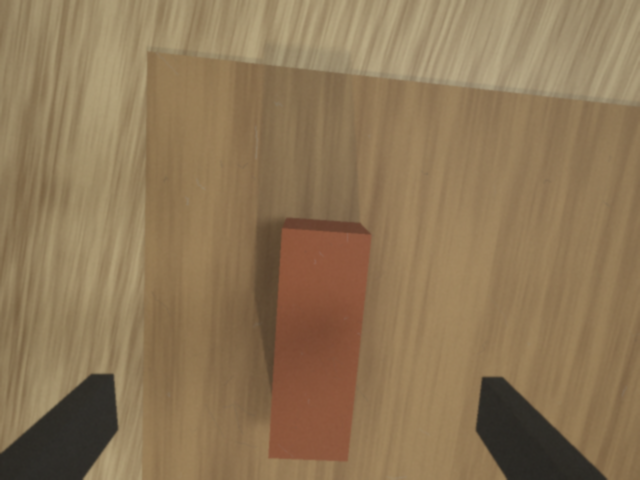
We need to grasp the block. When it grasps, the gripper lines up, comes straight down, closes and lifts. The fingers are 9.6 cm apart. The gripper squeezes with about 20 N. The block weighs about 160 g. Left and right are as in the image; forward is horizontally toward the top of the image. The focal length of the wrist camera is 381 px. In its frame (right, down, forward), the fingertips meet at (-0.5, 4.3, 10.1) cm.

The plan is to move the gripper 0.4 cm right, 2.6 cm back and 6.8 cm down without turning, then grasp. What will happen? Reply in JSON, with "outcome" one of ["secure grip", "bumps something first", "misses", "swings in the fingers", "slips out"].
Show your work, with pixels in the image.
Open fingertips: (205, 362) and (416, 364)
Their height above the table: 4.6 cm
Way in: clear.
Between the pads: nothing. They close 0.9 cm short of it.
Answer: {"outcome": "misses"}
